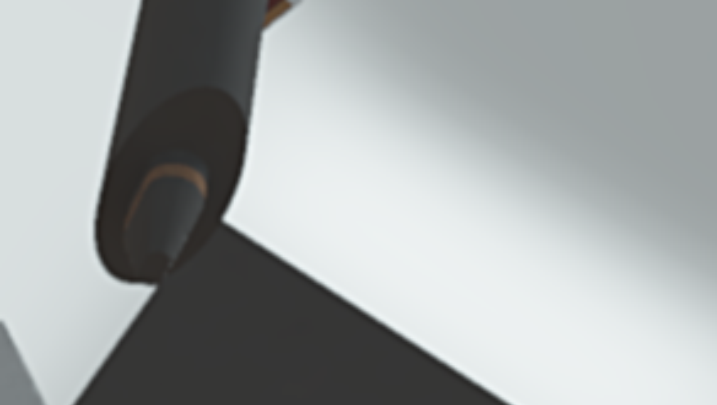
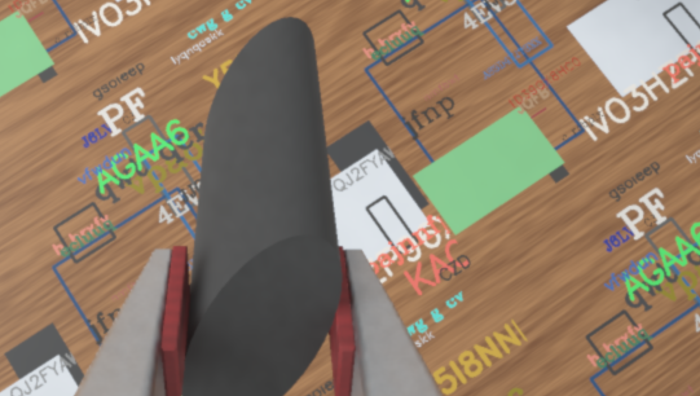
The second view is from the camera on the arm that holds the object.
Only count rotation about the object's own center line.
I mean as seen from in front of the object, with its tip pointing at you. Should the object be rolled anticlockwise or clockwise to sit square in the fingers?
clockwise
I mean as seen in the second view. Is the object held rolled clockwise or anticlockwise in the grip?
clockwise
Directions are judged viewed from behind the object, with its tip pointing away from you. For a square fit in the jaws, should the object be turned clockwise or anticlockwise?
anticlockwise
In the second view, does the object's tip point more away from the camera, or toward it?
away
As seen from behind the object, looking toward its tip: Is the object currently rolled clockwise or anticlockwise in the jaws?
clockwise
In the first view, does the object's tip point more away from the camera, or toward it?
toward
